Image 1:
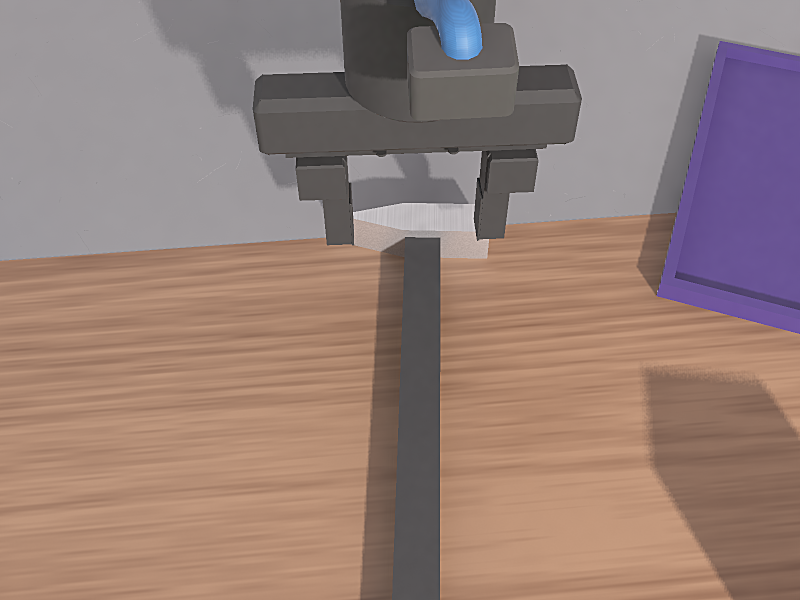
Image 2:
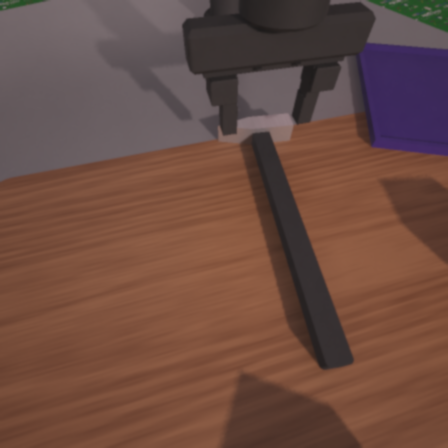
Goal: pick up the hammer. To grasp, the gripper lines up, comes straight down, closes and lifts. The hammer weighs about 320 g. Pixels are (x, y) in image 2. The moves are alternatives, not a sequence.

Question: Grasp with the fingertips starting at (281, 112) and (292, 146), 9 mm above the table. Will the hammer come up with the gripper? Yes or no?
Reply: Yes

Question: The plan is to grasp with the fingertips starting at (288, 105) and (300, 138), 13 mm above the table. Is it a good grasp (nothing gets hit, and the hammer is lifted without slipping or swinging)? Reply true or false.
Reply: false

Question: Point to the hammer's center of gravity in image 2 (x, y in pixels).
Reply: (264, 141)

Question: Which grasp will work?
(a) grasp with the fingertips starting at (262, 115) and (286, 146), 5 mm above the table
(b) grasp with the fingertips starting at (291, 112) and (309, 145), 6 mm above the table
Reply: (a)

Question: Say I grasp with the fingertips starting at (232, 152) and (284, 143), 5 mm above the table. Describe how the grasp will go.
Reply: It's held firmly, and lifts cleanly.

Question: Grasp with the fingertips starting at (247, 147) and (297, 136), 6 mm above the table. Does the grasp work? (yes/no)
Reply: yes

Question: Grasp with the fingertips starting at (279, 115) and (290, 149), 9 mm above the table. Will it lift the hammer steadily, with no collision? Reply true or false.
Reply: true

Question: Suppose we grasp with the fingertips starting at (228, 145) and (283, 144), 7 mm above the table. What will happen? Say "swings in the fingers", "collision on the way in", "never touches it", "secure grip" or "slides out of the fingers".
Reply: secure grip
